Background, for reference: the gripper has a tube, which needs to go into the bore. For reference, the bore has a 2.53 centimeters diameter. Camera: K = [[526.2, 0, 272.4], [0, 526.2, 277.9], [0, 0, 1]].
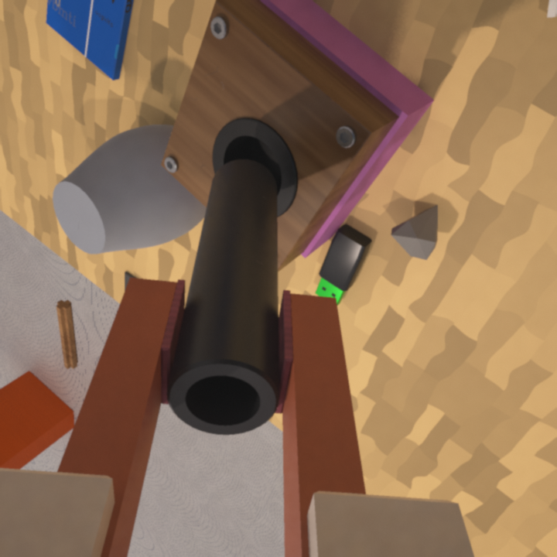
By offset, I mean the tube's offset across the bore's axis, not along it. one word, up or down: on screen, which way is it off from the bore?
down

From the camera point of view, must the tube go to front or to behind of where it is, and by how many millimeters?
To behind, 6 mm

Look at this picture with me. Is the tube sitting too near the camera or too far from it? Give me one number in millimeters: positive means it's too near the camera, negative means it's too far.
+6 mm

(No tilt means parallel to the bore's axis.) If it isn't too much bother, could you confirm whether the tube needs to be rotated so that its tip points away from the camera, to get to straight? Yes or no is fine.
No

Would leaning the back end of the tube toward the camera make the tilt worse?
Yes

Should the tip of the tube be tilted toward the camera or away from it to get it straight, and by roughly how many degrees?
Toward the camera, 28.3°

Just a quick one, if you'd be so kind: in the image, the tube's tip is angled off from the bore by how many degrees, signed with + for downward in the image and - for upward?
-21.4°

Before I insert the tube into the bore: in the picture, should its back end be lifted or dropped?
Lifted

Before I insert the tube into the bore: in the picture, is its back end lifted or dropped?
Dropped
